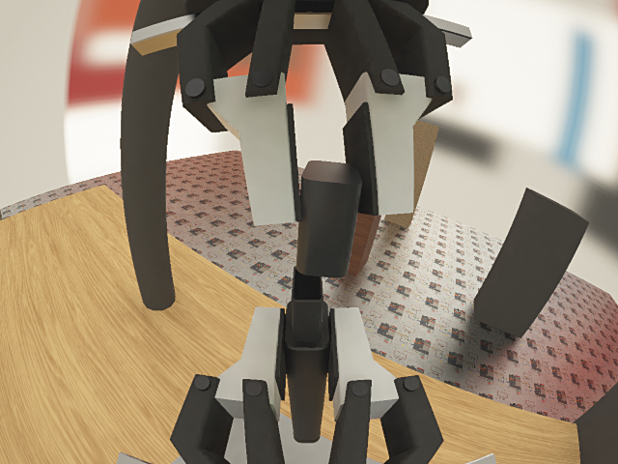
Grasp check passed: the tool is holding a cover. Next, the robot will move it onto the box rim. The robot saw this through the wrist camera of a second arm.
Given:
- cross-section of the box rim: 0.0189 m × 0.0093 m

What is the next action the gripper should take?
Swing the cover's back end 4° left, pivoting on its leading end. Roll it 5° counterclockwise, as seen from its back end. Shift the cover 0.0044 m left and 0.0018 m to the far side. Then guide it straight on.
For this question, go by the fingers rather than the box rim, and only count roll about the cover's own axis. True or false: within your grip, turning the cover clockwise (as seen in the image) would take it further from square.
True
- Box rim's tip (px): (307, 282)
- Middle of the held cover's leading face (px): (323, 253)
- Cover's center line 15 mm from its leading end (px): (328, 203)
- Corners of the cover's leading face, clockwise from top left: (303, 233), (344, 237), (348, 280), (294, 274)
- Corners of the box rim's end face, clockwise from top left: (293, 265), (321, 265), (323, 302), (290, 302)
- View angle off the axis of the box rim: 52°
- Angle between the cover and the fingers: 21°
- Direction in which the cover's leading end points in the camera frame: [-0.07, 0.89, 0.44]
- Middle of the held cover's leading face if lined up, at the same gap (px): (307, 250)
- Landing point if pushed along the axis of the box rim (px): (321, 286)
